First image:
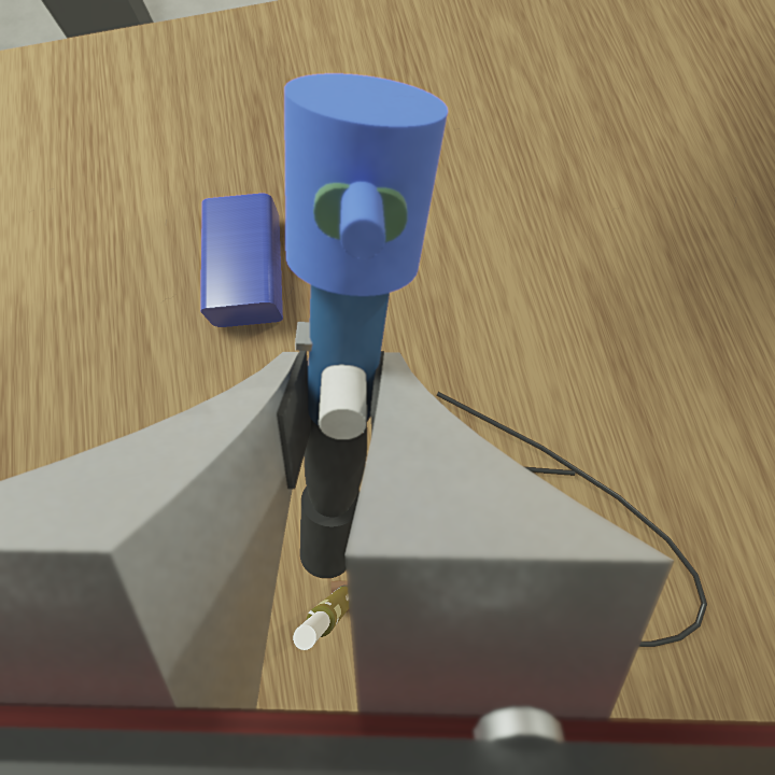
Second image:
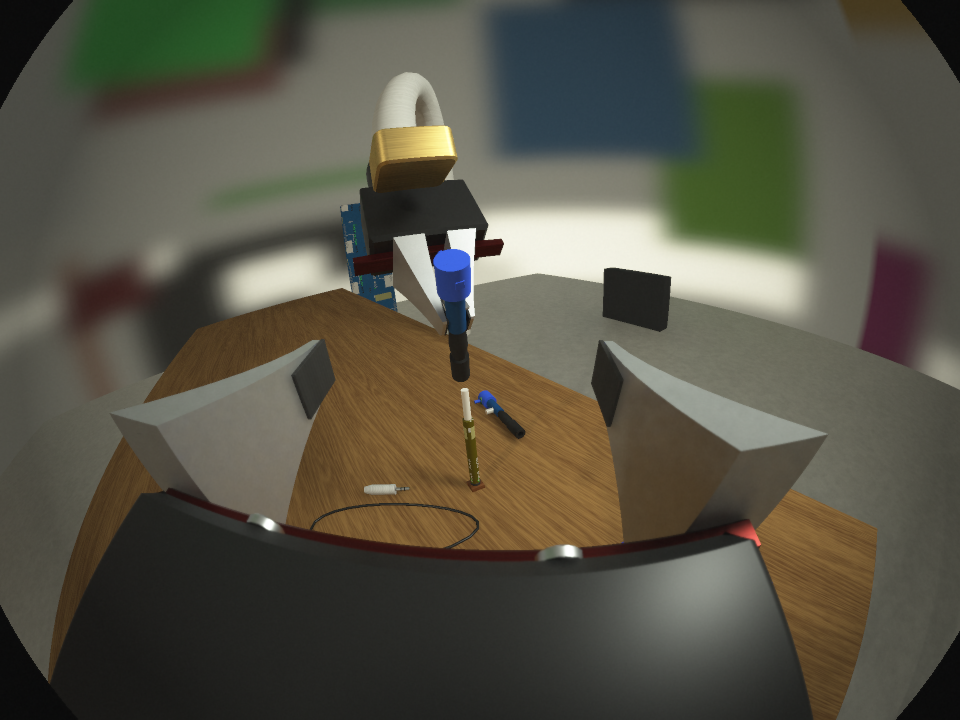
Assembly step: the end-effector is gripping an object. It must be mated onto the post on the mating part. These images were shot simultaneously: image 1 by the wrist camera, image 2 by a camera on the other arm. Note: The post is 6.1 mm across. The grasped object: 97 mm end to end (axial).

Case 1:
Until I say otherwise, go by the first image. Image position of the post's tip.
(304, 637)
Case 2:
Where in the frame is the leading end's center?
(327, 553)
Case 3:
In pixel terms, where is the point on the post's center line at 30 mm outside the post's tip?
(278, 663)
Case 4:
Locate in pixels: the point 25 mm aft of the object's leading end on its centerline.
(332, 491)
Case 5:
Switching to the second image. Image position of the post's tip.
(464, 389)
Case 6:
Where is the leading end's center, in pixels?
(460, 374)
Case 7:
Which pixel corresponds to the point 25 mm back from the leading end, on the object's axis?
(459, 352)
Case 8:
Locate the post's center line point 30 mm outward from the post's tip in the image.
(460, 354)
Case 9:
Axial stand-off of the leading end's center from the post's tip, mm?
24.4 mm
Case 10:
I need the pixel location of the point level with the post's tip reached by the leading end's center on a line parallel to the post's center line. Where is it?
(464, 405)
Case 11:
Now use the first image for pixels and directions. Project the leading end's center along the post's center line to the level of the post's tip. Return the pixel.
(339, 550)
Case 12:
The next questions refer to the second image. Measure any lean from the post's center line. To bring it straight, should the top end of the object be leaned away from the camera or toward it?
Lean it 31 degrees away from the camera.
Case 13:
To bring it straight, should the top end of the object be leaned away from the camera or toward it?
Lean it 31 degrees away from the camera.
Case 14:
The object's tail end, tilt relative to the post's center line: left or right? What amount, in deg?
1 degree right
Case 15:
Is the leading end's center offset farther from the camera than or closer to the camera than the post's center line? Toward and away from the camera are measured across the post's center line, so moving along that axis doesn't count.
Closer
